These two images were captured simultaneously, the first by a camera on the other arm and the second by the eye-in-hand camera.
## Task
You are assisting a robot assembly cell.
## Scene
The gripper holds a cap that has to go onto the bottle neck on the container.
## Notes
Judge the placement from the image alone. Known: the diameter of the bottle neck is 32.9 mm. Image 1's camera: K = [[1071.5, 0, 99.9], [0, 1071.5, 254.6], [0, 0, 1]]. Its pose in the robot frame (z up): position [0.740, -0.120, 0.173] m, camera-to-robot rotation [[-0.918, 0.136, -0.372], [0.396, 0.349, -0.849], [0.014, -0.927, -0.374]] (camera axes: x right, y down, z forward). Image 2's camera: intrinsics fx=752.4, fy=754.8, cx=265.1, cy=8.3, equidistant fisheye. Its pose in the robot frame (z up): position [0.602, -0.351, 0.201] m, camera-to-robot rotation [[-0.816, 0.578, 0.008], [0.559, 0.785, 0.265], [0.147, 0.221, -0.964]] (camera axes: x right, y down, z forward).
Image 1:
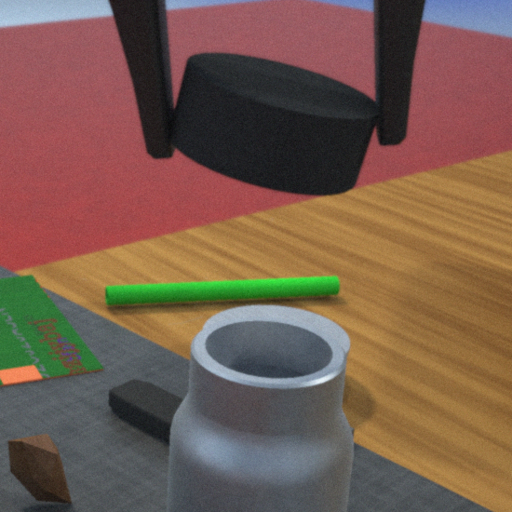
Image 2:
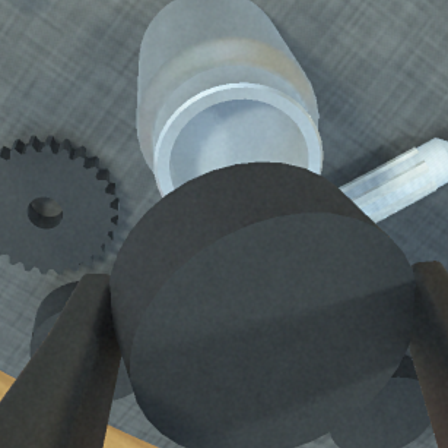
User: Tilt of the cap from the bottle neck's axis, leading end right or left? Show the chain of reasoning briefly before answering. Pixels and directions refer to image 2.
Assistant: Leading end at (243, 284)
10 mm back along its center line: (267, 324)
If it were straight, that would be at (252, 326)
The difference has a component of 15.2 px right
At about 7.75 px/mm, that's 15.2 / 7.75 = 2.0 mm
Its tail end leans asin(2.0 / 10) = 12° that way, so its leading end points left
So: left
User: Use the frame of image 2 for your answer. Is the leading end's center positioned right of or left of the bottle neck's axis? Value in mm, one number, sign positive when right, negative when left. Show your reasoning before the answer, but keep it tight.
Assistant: Leading end at (243, 284), bottle neck at (239, 165)
Gap along the axis ≈ 41.8 mm
Pushed straight on, it lands at (216, 163)
Its miss has a component of 22.0 px left
Scale that way ≈ 5.24 px/mm
Offset = 22.0 / 5.24 = 4.2 mm
So: -4.2
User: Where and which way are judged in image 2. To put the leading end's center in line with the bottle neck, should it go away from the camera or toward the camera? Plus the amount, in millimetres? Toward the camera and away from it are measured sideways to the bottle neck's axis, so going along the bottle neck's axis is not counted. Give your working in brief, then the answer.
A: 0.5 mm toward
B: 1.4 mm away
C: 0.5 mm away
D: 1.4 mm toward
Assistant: Image 2: leading end at (243, 284), bottle neck at (239, 165)
Image 1: leading end at (261, 157), bottle neck at (268, 348)
Let g be the gap along the axis, d the offset away from image 2's camera, and s the offset to the right in image 2
s ≈ -4.2 mm
In image 2 it looks 16.5 mm out along the axis: 0.43 g + 0.9 d + 0.03 s = 16.5
In image 1 it looks 37.7 mm out along the axis: 0.9 g - 0.44 d + 0.08 s = 37.7
Solving: g = 41.6 mm, d = -1.4 mm
So: B
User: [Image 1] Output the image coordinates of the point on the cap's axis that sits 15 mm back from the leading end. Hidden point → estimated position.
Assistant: (282, 85)
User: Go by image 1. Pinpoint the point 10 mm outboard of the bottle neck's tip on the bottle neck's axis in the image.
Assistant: (271, 305)
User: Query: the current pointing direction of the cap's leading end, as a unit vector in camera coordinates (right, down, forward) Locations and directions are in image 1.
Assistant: [-0.21, 0.89, 0.40]
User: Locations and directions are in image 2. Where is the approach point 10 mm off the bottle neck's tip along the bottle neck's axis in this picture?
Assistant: (246, 188)
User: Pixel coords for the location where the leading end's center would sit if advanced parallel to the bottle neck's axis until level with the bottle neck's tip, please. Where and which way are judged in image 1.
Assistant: (247, 344)
